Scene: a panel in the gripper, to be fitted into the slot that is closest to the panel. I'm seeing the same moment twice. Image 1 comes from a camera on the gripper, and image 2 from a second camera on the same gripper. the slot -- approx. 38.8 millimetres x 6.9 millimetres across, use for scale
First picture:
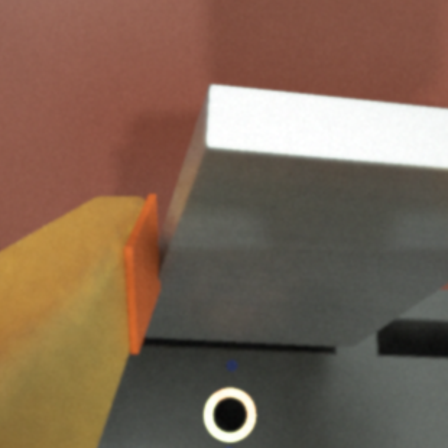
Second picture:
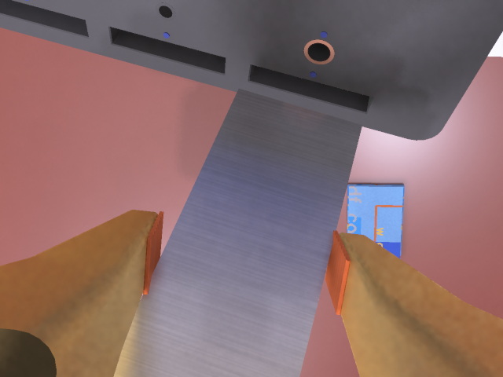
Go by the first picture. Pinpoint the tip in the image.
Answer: (247, 324)
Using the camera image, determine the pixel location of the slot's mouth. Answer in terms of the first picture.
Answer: (233, 329)
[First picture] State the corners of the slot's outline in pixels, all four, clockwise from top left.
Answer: (128, 306), (334, 316), (334, 352), (125, 344)
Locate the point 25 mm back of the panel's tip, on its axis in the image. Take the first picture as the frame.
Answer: (275, 292)
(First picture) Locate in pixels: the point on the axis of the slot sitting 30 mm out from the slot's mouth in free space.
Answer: (256, 290)
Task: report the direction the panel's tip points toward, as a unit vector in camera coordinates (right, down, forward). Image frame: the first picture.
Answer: [-0.23, 0.37, 0.90]
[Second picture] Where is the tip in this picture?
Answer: (298, 113)
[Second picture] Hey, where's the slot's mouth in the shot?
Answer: (309, 89)
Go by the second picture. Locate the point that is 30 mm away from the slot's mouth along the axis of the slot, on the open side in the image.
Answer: (287, 161)
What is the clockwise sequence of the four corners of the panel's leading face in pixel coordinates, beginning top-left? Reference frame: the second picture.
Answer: (238, 87), (362, 124), (356, 138), (237, 102)
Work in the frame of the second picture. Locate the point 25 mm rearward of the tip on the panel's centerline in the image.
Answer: (275, 176)
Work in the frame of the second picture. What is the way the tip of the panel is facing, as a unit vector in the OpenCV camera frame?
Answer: [0.30, -0.77, 0.57]
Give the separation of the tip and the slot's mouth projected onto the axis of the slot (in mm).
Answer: 12.5
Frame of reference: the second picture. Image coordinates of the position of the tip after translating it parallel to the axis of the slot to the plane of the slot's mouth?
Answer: (306, 84)
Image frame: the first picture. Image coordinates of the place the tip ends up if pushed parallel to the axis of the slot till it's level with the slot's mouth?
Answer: (238, 338)
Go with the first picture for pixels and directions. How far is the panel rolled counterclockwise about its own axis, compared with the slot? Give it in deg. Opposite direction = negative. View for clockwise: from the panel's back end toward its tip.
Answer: 0
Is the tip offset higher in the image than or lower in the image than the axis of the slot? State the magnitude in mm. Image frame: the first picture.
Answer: 1.6 mm lower
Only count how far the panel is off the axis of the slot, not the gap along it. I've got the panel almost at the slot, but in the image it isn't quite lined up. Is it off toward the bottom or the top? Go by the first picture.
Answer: bottom
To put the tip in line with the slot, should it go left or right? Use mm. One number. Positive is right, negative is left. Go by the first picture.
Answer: -1.0
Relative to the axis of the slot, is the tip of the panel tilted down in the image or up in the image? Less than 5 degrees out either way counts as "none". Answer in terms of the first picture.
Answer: none
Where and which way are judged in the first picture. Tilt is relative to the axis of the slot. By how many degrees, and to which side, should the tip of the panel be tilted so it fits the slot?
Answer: 2° to the right
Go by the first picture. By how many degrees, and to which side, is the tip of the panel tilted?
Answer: 2° to the left
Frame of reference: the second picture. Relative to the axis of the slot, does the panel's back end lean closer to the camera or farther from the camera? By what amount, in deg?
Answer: 1 degree closer
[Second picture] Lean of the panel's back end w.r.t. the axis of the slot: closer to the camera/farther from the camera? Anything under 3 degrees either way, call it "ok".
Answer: ok
